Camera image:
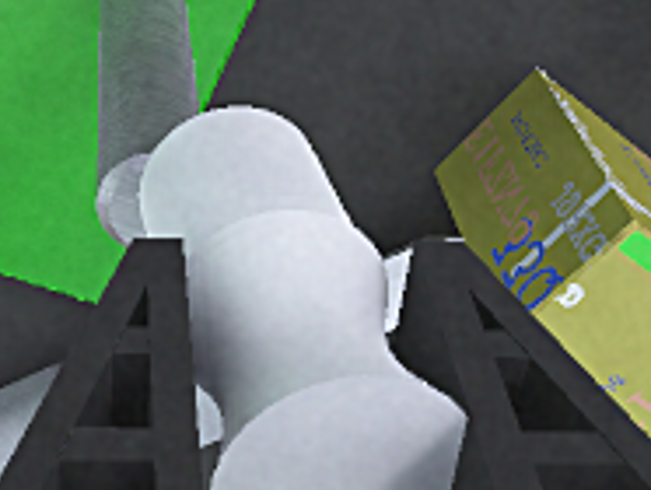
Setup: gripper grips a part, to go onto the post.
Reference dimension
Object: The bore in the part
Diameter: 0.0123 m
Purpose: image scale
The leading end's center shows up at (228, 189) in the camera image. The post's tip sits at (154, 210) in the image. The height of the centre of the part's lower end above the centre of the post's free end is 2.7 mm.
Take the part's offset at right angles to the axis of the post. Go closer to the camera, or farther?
Farther.

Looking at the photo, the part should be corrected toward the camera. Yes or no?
No

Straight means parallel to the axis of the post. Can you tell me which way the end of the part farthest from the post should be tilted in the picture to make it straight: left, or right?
Left

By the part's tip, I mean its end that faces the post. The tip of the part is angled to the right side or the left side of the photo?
It is angled to the left side.
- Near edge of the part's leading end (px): (221, 106)
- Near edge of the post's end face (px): (149, 170)
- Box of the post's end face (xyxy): [108, 169, 199, 249]
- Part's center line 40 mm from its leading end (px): (335, 461)
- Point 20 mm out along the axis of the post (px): (160, 327)
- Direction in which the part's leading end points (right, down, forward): [-0.12, -0.59, 0.80]
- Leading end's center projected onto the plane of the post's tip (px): (226, 175)
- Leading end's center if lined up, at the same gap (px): (154, 224)
